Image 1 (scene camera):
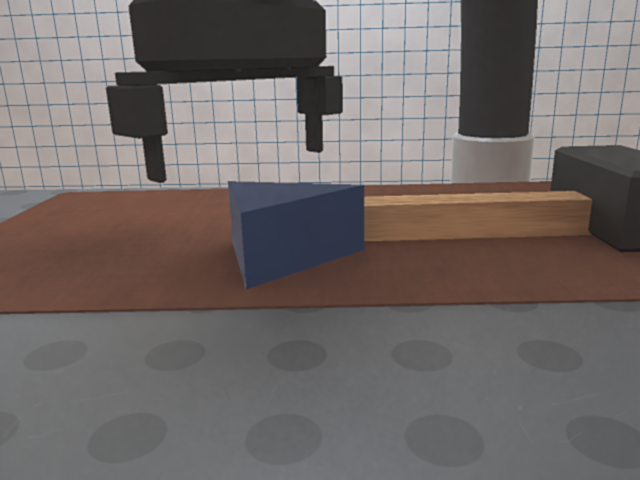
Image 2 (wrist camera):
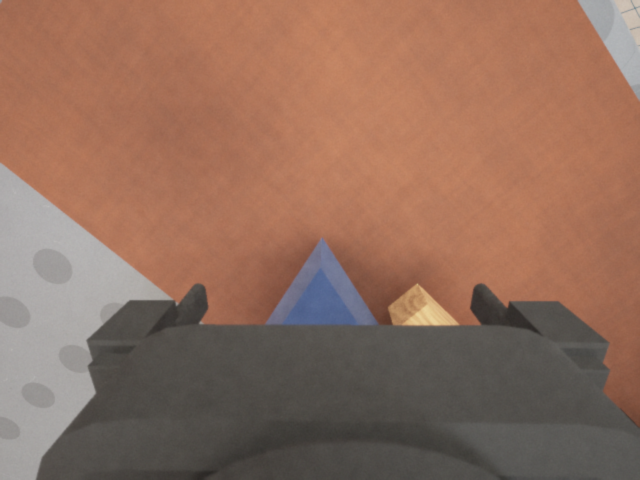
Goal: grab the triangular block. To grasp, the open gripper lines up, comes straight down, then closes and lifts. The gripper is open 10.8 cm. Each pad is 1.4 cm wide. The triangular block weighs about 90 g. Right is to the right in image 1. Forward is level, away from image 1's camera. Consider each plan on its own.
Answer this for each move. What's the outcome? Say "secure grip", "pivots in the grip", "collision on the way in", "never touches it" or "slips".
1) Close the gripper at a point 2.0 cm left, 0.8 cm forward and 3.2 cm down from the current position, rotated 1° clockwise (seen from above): never touches it
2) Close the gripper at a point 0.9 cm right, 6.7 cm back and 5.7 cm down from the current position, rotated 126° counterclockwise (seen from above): collision on the way in
